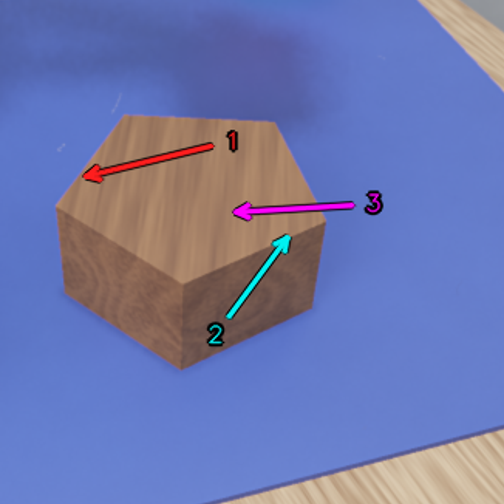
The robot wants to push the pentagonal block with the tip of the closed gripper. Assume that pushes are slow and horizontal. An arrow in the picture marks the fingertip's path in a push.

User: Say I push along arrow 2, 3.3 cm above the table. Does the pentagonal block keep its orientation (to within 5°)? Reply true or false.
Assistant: false
